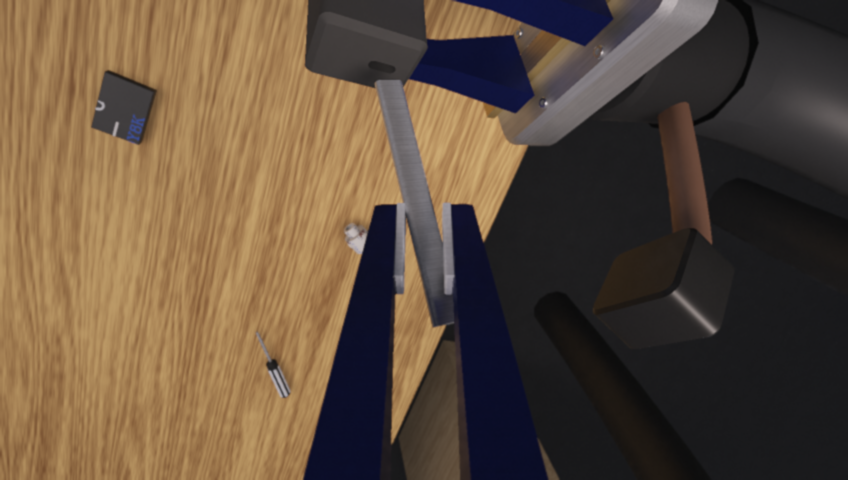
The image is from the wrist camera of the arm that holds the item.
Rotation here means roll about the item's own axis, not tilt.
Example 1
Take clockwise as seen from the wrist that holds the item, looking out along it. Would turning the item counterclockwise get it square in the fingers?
Yes
